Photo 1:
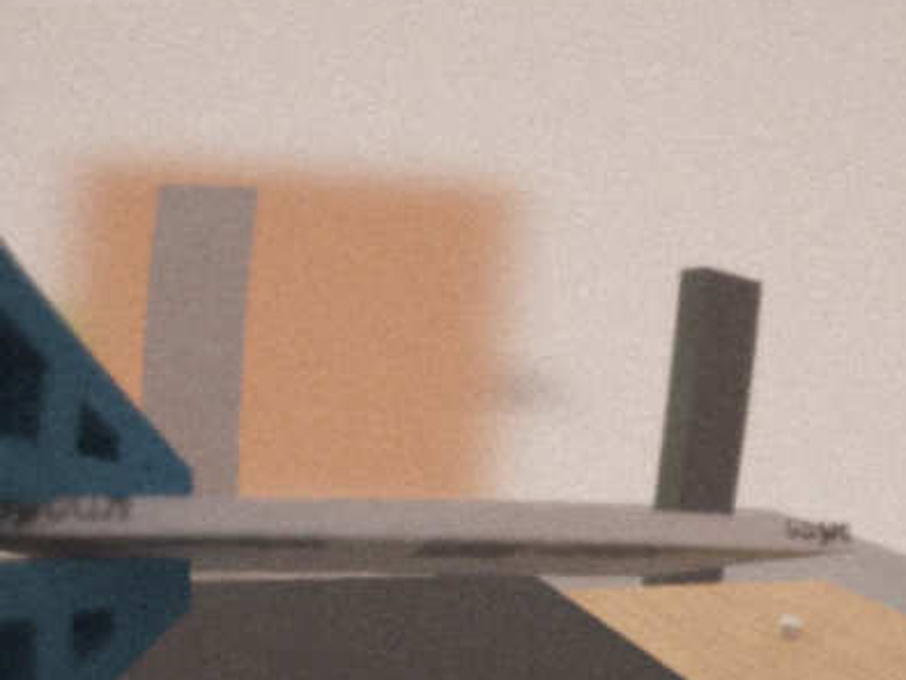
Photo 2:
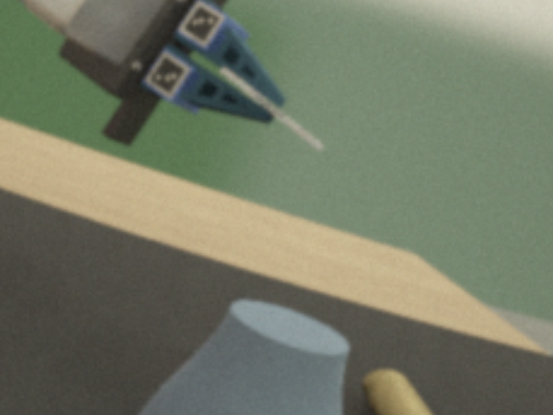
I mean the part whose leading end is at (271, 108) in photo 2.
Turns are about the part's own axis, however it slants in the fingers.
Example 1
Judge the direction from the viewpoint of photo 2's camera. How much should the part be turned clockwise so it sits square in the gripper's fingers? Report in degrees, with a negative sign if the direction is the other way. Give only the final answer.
-4
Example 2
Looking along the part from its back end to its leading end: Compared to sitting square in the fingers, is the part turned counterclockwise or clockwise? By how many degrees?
Counterclockwise, 4°
